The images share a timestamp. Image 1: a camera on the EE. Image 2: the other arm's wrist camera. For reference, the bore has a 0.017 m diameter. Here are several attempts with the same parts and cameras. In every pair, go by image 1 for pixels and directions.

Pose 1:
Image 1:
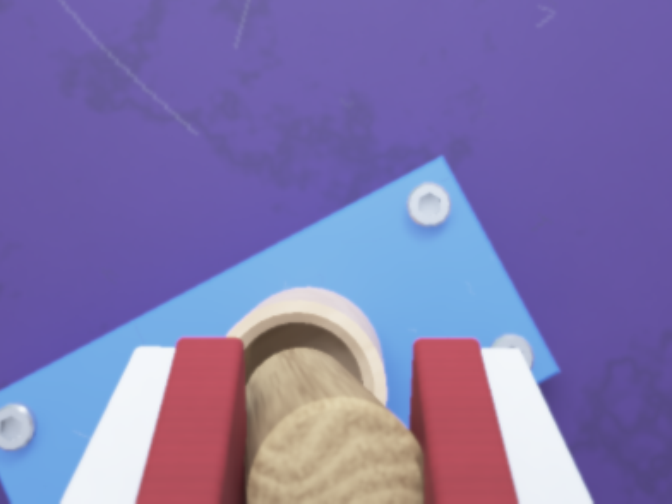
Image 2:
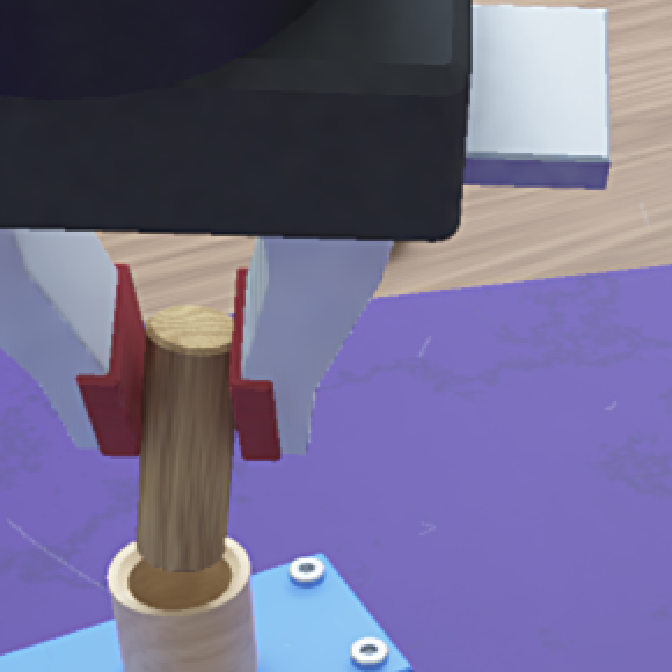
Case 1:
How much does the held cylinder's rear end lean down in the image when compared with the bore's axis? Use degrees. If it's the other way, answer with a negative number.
-3

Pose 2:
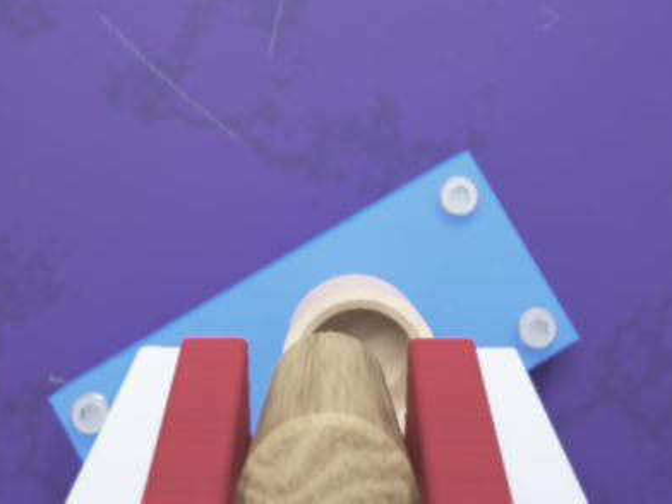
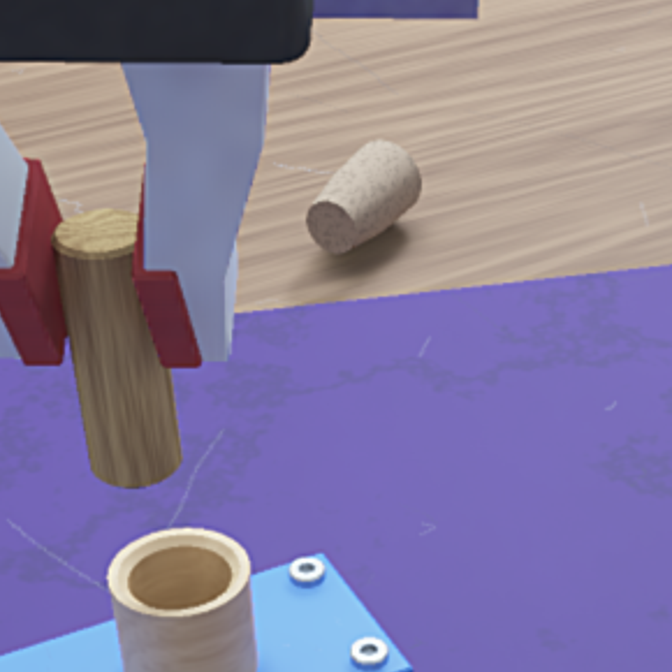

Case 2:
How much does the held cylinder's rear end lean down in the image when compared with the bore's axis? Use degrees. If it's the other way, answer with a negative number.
0

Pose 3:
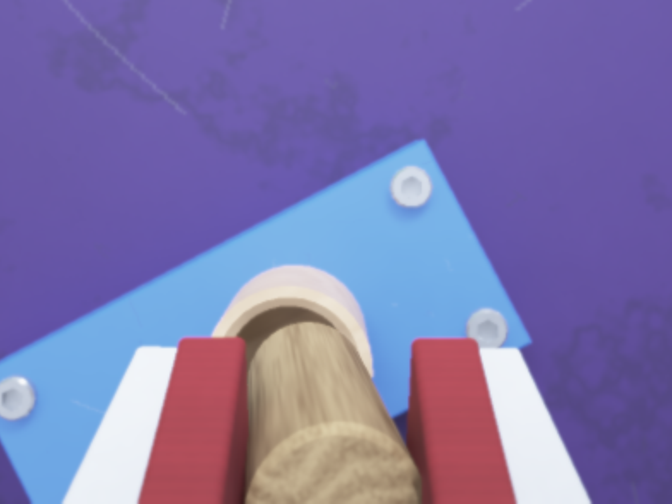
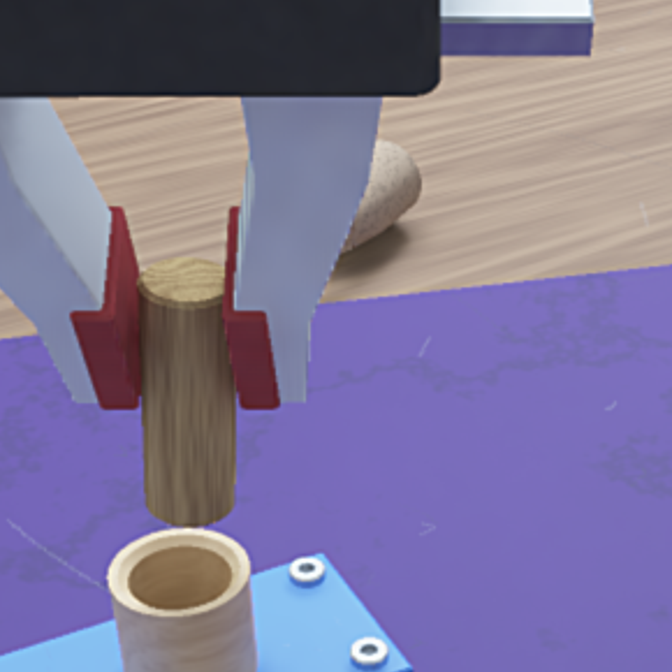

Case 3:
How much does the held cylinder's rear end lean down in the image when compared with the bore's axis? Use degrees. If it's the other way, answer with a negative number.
0

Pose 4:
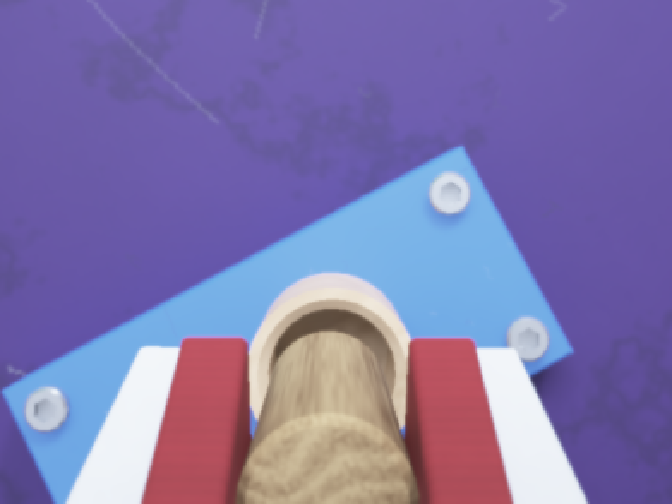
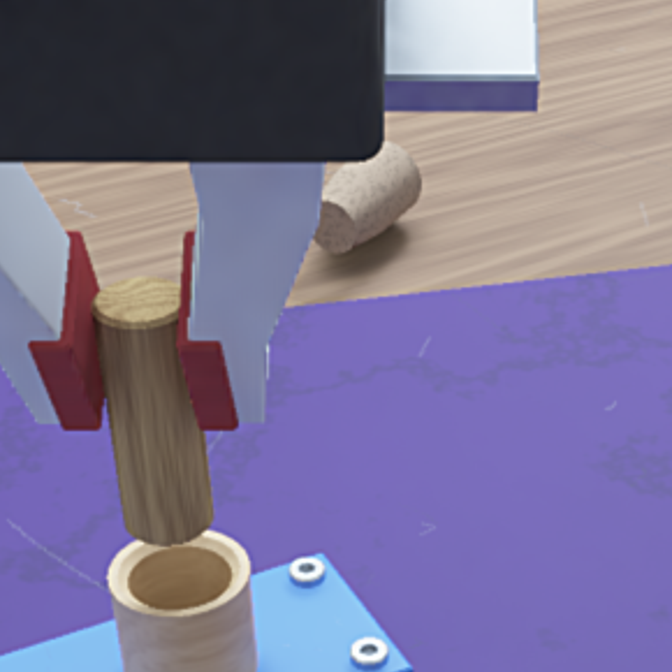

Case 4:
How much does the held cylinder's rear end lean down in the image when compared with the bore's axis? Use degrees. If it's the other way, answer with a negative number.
0

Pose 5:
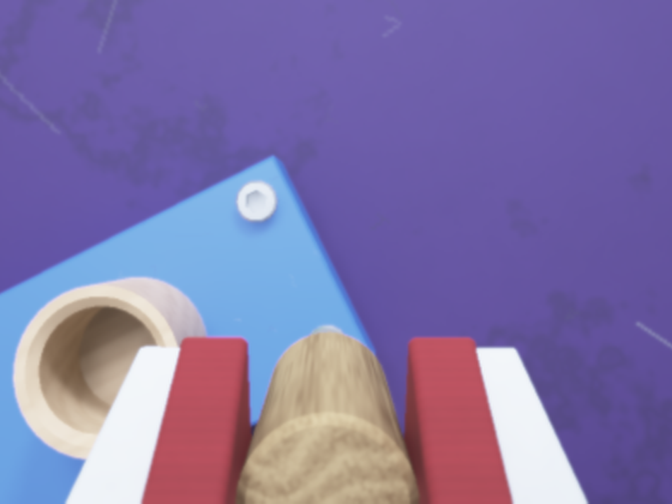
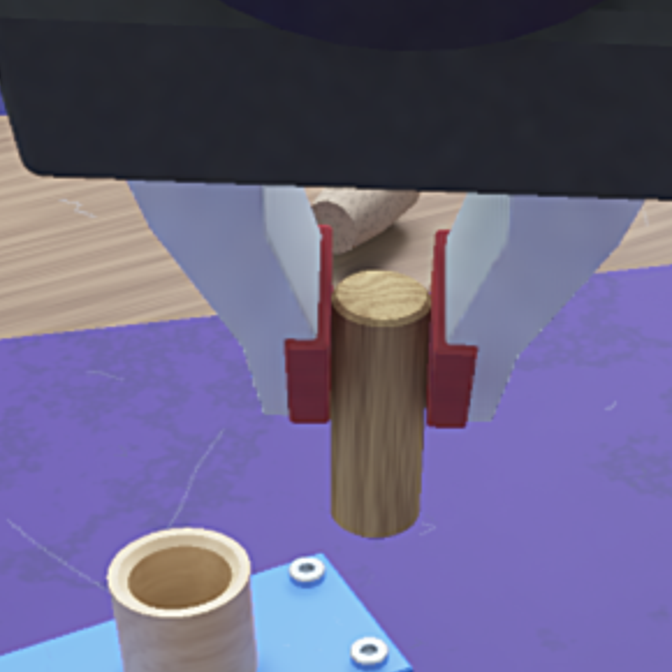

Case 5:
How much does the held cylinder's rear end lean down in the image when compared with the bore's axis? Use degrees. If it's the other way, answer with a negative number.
3

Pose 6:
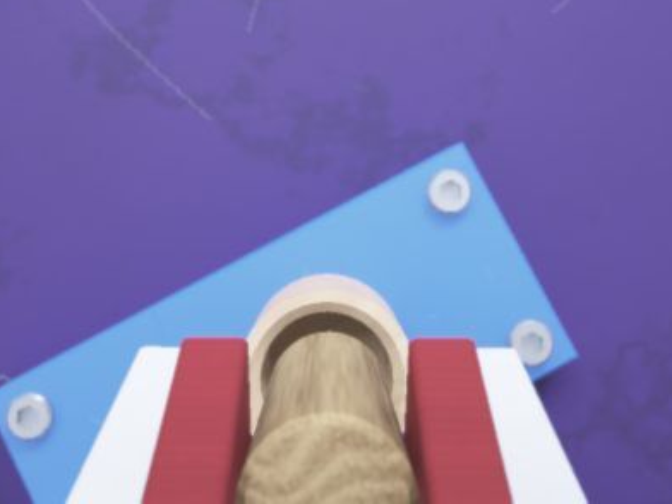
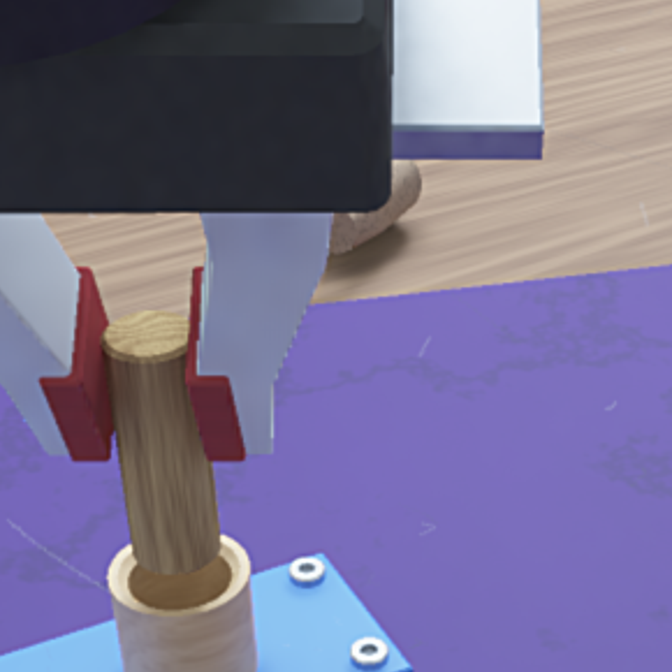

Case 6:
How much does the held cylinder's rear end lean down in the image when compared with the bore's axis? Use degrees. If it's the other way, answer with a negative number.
0
